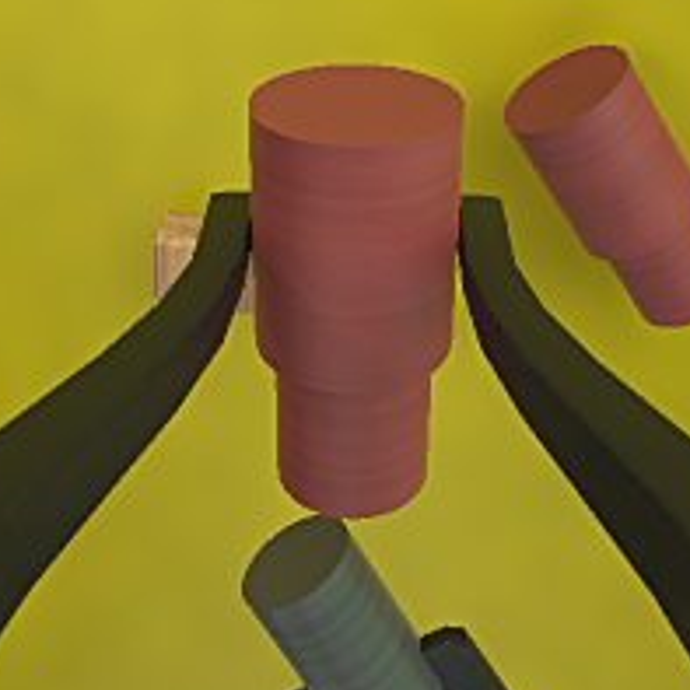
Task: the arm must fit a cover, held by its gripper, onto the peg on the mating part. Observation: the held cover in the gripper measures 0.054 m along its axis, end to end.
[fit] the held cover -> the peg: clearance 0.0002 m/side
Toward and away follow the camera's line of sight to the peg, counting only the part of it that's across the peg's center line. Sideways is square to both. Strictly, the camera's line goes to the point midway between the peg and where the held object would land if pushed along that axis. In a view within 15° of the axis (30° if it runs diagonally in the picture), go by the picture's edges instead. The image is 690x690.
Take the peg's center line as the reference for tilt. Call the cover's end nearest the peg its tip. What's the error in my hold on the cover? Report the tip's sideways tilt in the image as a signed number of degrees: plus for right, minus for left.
-25°
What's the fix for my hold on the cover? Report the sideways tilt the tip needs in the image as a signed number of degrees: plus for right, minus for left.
25°
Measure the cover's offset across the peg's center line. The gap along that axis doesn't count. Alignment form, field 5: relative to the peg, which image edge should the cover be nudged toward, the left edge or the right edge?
Left edge
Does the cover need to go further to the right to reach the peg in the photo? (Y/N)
N
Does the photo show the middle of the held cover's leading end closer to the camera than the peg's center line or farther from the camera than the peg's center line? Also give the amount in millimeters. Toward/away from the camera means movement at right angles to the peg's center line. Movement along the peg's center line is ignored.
2 mm farther
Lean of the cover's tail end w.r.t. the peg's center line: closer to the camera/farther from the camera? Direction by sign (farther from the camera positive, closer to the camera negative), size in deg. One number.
-16
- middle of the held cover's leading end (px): (352, 467)
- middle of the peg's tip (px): (294, 560)
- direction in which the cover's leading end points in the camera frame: [-0.01, 0.91, 0.40]
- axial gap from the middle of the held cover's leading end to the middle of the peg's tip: 5 mm
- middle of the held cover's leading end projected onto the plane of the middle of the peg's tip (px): (369, 494)
